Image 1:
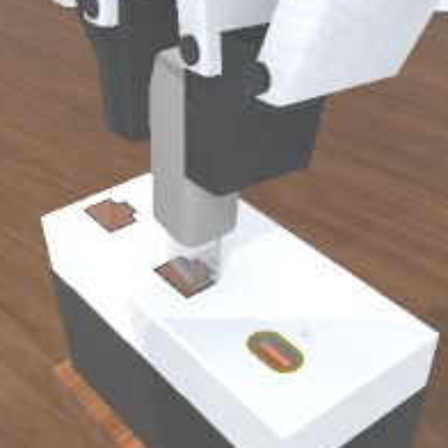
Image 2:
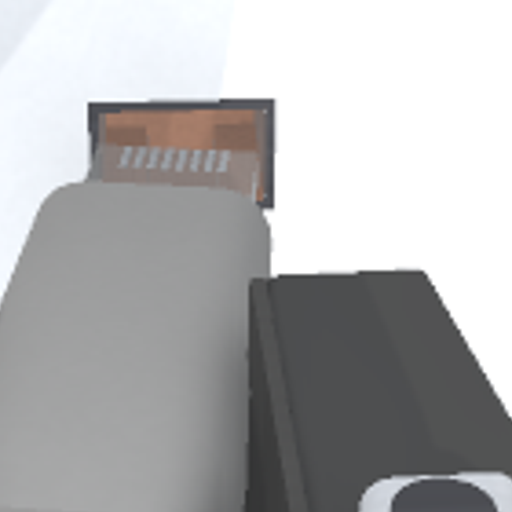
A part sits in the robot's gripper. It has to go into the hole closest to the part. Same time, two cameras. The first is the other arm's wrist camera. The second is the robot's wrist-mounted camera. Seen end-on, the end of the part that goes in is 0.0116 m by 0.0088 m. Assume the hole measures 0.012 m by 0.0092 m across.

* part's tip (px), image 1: (192, 270)
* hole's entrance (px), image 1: (184, 276)
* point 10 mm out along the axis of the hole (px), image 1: (181, 241)
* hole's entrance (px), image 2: (182, 157)
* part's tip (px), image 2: (177, 190)
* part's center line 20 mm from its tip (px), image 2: (144, 318)
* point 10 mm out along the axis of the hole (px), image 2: (184, 216)
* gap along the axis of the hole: 1 mm
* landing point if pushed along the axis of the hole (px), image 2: (177, 185)
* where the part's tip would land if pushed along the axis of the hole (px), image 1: (192, 273)

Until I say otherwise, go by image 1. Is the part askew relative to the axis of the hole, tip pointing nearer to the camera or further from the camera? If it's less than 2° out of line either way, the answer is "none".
further

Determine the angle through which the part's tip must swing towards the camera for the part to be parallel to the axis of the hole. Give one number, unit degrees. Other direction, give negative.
6

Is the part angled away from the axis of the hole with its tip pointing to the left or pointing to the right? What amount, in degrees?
3° left

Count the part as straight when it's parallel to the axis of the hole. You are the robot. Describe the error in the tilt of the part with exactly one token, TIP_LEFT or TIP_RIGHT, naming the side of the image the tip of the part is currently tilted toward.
TIP_LEFT

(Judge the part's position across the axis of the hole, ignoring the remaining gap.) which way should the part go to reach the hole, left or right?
left

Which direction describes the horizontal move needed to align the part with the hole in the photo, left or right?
Left

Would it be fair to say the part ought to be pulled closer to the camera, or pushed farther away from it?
pulled

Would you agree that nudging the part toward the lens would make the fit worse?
No

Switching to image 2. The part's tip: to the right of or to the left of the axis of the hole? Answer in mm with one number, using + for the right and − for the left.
0

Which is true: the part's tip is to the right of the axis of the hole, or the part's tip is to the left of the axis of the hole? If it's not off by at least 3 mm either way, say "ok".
ok

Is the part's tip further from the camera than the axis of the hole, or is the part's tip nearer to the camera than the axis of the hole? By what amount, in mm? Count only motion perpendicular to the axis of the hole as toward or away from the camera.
2 mm further

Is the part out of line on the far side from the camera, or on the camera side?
On the far side from the camera, 2 mm.
